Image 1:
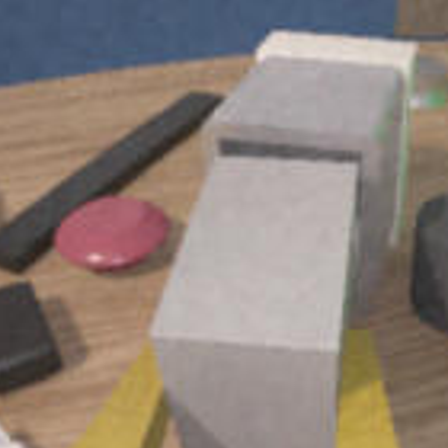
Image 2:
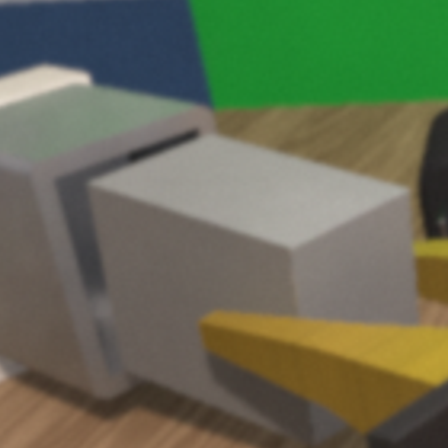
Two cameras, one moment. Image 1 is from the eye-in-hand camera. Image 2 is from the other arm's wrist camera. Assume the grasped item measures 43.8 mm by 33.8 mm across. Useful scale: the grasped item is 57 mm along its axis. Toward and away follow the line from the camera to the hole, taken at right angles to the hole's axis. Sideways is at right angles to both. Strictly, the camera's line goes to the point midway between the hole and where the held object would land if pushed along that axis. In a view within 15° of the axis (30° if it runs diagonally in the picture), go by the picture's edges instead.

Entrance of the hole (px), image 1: [289, 225]
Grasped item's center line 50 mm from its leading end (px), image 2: [335, 308]
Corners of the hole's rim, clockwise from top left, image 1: [218, 138], [362, 152], [356, 305], [229, 288]
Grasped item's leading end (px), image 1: [287, 231]
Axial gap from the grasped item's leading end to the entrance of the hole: 4.3 mm
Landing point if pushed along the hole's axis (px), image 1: [291, 223]
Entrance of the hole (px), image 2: [154, 252]
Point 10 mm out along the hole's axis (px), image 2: [180, 260]
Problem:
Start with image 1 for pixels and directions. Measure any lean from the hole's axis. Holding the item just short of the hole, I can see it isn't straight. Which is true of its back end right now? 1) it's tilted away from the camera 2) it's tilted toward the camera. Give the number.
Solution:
1
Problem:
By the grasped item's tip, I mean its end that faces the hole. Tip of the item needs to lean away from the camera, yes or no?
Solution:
Yes
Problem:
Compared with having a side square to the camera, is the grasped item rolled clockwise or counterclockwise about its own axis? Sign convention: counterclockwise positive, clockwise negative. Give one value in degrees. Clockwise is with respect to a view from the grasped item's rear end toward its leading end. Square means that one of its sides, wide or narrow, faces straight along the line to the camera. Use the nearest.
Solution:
+11
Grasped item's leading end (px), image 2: [166, 250]
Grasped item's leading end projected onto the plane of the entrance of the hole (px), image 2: [155, 247]
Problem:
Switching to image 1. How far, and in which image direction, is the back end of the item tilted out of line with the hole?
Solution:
8° to the right
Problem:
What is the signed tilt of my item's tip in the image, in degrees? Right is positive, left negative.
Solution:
-8°
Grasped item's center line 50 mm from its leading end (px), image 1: [256, 387]
